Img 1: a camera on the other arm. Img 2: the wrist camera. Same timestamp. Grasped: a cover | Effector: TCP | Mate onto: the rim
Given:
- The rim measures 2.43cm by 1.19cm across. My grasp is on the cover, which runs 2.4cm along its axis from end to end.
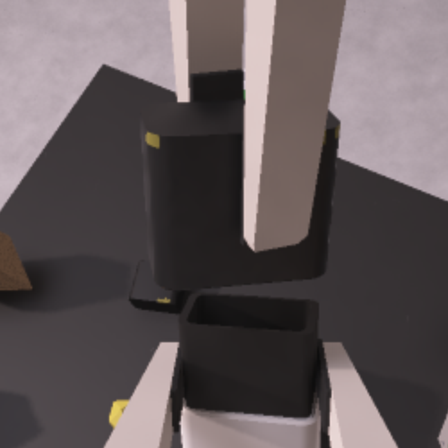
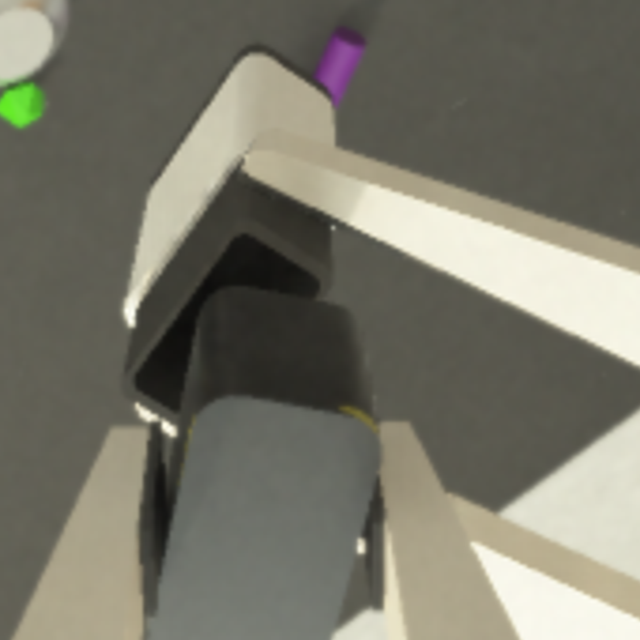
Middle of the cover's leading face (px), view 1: (236,262)
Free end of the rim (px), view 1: (249,312)
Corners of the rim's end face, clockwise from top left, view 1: (191,291), (320,300), (313,334), (175,324)
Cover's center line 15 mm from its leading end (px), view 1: (237,174)
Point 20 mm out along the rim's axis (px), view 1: (247,207)
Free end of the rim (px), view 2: (225,334)
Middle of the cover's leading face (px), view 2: (258,424)
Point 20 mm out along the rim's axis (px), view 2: (217,428)
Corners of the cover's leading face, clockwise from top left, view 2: (206,277), (370,309), (305,558), (154,532)
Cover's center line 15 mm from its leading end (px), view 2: (260,500)
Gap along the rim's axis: 12.4 mm
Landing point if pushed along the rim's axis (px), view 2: (260,367)
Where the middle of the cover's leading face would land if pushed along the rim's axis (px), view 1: (238,326)
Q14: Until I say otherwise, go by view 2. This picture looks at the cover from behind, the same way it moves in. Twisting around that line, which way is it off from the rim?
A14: Counterclockwise.
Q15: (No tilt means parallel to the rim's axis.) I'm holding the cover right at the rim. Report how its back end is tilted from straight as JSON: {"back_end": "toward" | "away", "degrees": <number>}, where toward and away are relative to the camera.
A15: {"back_end": "toward", "degrees": 2}
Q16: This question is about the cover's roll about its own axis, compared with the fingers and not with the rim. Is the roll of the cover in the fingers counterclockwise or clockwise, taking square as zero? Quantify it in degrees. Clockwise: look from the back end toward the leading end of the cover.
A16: 13° clockwise
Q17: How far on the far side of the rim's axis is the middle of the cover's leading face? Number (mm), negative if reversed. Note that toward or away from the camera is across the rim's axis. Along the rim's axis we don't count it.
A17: 3.5
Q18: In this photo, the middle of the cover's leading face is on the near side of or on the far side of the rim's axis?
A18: Far side
